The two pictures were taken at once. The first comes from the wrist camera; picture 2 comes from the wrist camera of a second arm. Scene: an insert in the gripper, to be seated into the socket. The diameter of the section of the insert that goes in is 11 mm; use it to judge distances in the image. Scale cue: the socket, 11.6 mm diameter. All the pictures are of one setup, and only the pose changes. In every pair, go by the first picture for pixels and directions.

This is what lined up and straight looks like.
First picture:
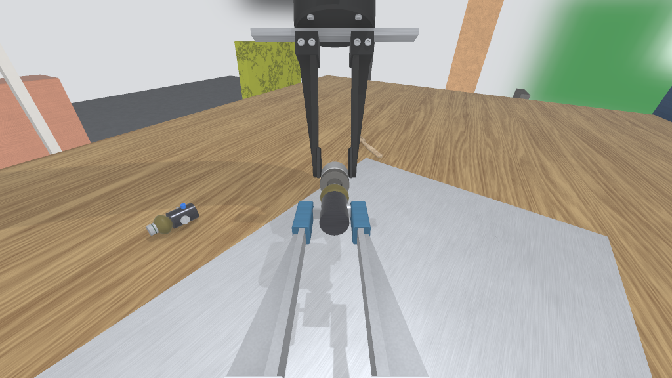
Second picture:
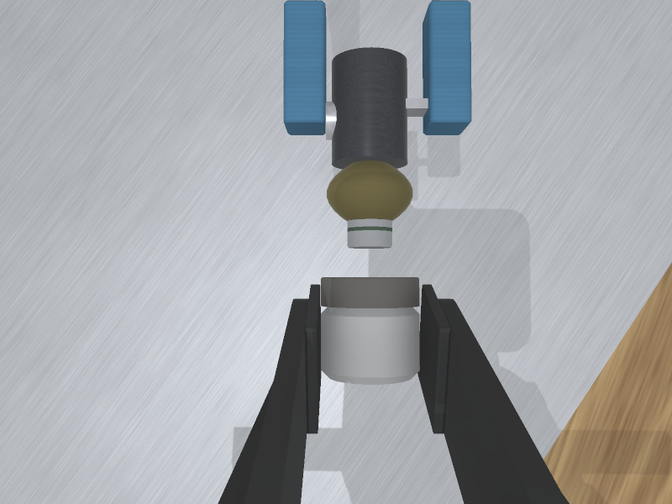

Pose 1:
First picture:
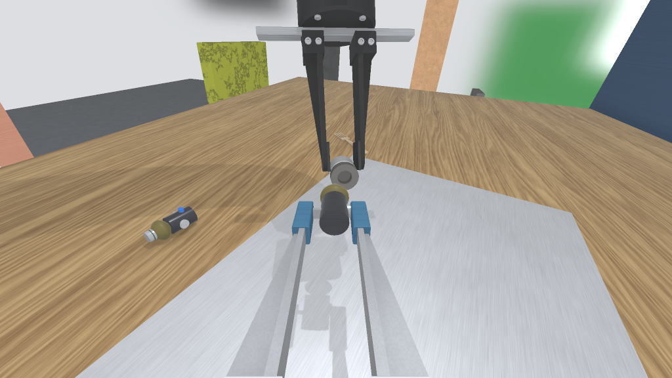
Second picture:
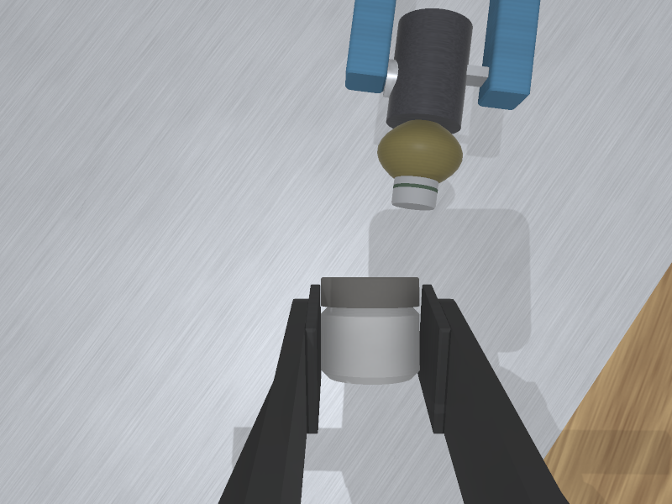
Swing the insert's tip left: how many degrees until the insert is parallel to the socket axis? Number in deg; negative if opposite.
+7

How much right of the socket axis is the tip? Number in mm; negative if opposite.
-10.9
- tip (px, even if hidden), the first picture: x=334, y=189

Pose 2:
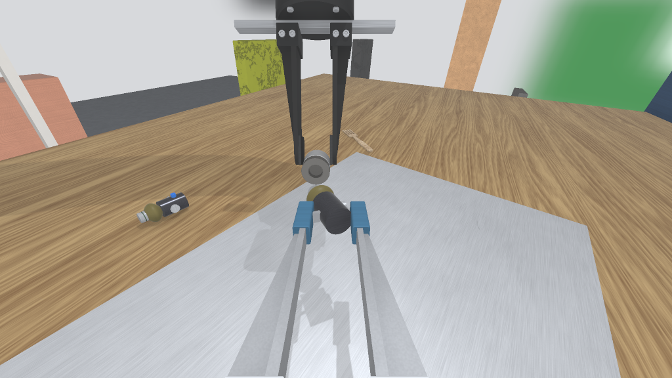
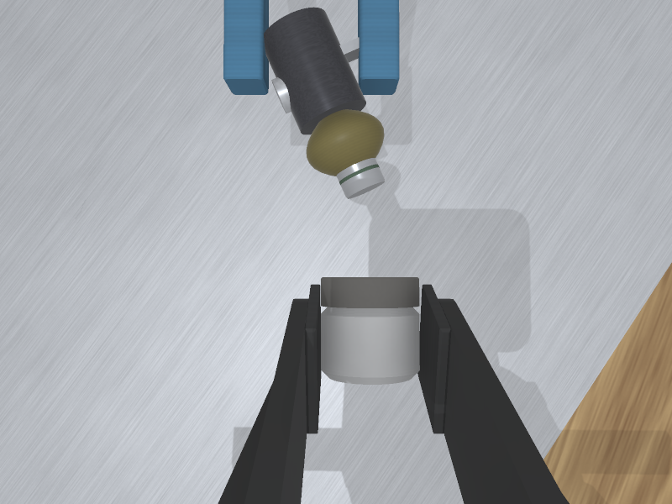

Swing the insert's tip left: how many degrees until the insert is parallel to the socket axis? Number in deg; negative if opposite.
-23

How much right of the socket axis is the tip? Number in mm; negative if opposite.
+1.8

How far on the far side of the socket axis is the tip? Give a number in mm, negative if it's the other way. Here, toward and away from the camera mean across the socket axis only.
+6.5

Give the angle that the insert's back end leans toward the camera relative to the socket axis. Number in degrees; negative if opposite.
+6
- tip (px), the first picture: x=314, y=191

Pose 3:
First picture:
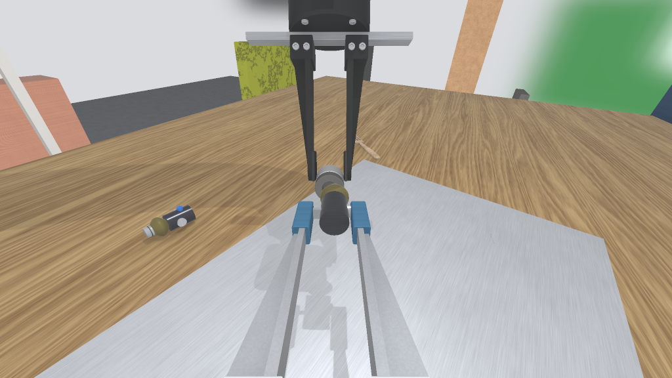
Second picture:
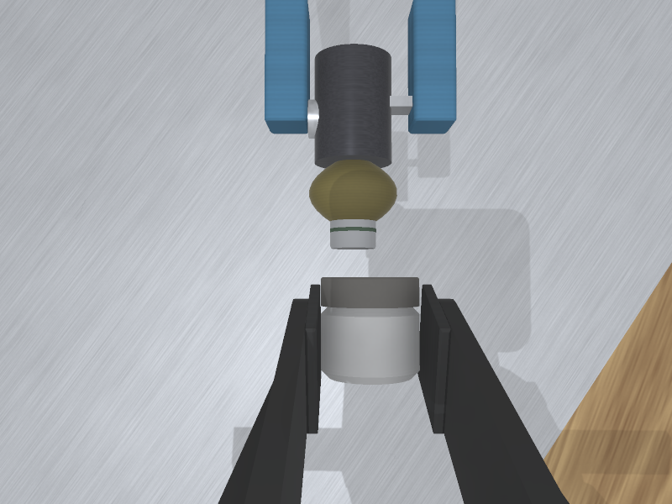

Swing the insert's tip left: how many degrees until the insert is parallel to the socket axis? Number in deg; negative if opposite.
0

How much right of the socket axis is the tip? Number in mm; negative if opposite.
+4.0

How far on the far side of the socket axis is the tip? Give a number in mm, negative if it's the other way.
-2.9

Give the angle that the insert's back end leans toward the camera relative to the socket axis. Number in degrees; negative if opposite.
0
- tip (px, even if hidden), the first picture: x=334, y=189

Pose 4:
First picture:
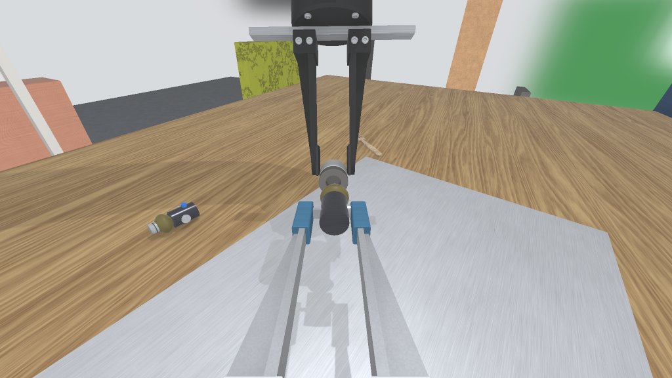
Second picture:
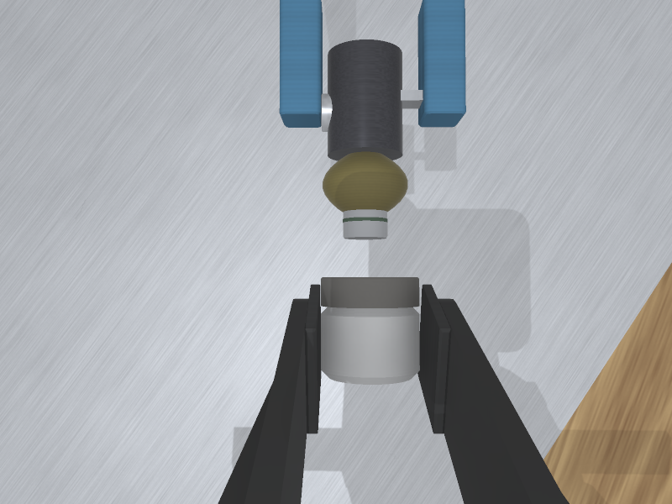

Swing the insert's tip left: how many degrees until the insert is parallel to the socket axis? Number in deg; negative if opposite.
0

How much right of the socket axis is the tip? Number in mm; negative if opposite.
+1.1

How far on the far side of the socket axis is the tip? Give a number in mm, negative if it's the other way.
+1.2

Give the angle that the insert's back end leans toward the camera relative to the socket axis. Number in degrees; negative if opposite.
0
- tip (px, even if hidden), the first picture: x=334, y=189

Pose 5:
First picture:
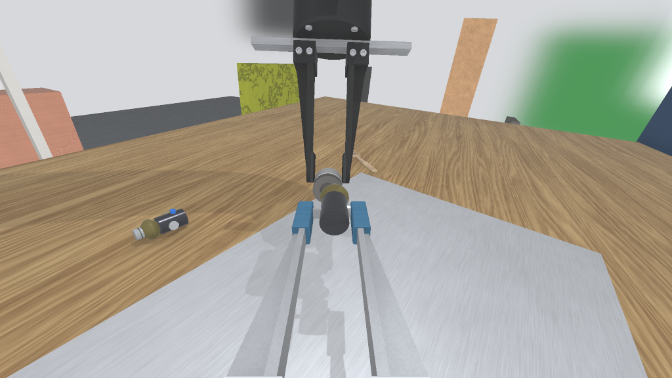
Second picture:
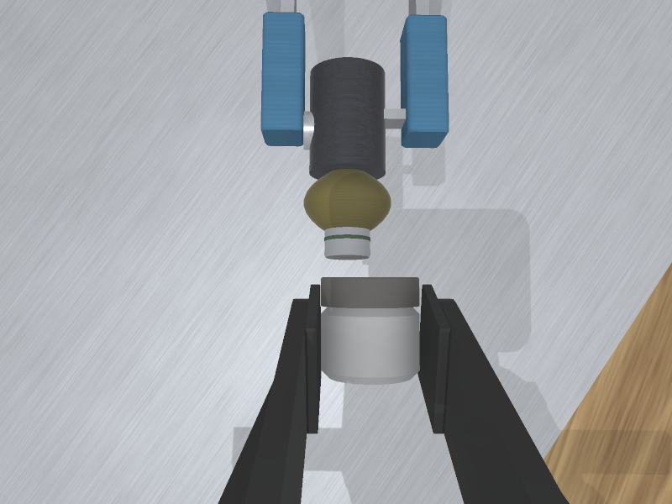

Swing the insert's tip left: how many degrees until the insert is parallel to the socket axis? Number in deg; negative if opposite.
0

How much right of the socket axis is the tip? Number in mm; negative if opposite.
+5.5

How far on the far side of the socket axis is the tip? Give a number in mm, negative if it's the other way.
-2.8

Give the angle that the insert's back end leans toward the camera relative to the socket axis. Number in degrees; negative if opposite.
-5
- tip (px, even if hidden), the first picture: x=334, y=189
